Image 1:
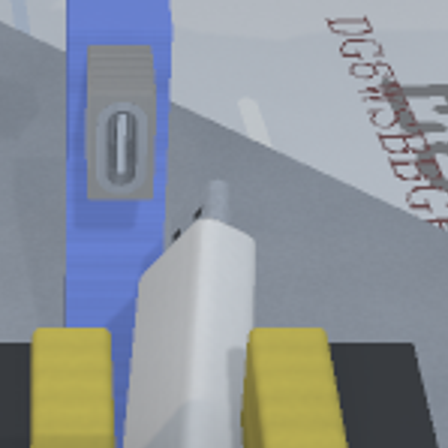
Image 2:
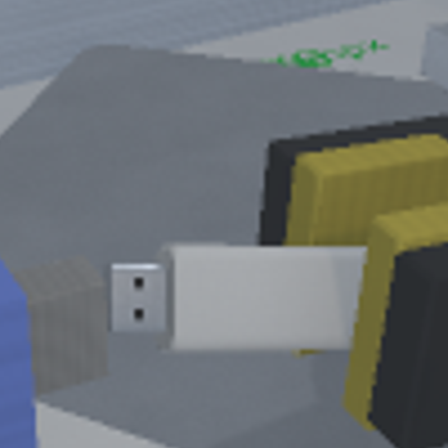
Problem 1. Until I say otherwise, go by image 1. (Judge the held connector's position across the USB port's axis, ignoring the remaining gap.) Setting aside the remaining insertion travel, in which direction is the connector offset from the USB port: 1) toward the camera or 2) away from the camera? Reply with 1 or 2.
2

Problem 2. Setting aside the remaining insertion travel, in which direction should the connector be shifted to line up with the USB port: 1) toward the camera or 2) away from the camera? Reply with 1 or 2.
1

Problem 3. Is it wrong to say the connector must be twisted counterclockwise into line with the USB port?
No

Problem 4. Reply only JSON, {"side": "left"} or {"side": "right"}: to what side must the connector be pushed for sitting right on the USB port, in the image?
{"side": "left"}

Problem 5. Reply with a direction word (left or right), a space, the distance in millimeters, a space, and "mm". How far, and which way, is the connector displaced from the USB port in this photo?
right 7 mm

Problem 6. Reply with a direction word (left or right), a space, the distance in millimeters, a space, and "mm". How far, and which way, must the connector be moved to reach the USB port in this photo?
left 7 mm

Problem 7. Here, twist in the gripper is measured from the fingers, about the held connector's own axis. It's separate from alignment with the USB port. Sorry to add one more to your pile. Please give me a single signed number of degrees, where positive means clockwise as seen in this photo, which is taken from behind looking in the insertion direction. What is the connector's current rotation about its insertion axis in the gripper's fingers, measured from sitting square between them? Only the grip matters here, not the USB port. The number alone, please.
29

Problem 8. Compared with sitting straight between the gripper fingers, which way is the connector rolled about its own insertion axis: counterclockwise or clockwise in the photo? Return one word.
clockwise

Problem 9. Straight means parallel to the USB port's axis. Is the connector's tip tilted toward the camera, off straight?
Yes.

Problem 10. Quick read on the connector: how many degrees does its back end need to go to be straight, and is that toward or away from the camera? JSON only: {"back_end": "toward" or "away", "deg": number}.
{"back_end": "toward", "deg": 11}

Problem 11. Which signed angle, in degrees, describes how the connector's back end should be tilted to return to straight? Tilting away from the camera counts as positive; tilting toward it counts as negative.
-11°

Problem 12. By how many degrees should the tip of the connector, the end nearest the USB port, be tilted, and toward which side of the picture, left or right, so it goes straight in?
8° to the left

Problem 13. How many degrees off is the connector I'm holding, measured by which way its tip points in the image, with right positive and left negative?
8°

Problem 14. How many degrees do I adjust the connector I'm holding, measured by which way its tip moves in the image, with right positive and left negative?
-8°
